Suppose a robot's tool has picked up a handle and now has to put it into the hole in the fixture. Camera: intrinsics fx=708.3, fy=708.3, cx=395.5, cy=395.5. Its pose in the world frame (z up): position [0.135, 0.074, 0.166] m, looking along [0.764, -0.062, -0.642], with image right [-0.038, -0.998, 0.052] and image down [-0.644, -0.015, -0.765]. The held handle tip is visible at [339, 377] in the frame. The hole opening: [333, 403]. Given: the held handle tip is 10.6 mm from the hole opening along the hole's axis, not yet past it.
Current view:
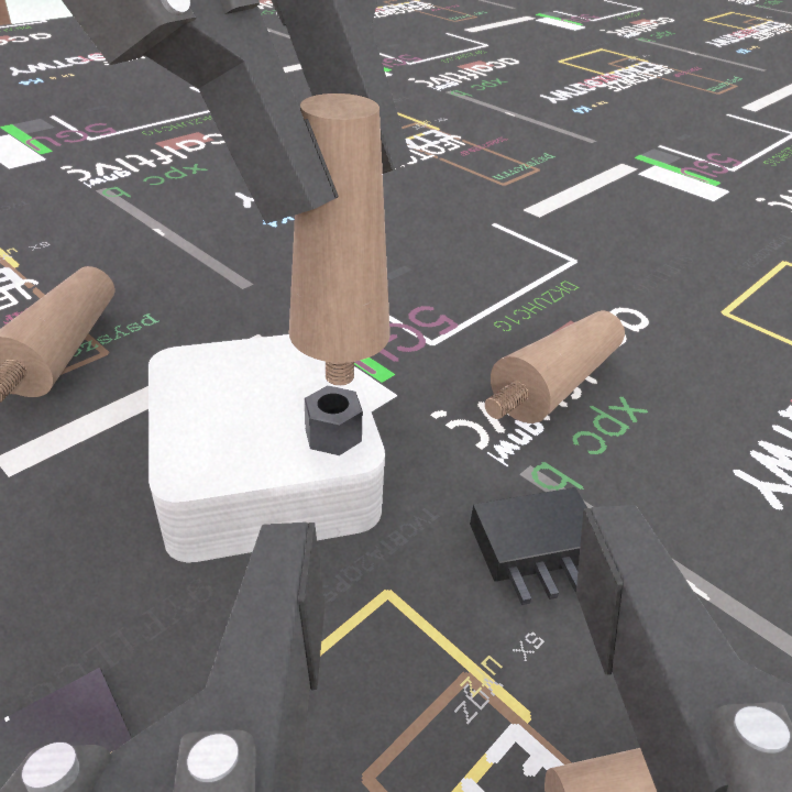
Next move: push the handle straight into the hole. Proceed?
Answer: No. Shift the handle 1.8 mm to the left and 1.6 mm further from the camera. Then slide it straight in.

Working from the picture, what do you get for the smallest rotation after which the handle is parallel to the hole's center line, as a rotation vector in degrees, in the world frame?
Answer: [0, 0, 0]

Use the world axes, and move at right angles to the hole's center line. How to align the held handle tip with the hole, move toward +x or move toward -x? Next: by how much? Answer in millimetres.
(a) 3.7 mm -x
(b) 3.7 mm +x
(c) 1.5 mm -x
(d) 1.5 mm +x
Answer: d

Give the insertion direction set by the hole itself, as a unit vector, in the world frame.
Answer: [0.00, 0.00, -1.00]

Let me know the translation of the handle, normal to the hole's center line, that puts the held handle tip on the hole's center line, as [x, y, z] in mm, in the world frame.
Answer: [1.5, 1.9, 0.0]

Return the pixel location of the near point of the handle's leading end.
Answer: [339, 386]

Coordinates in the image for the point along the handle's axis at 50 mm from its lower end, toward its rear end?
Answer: [339, 200]

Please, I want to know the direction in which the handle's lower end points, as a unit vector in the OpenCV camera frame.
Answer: [-0.05, 0.77, 0.64]

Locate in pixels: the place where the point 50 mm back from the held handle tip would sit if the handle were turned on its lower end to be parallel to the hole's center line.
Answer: [339, 200]

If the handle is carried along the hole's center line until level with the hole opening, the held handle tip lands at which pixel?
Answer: [339, 407]
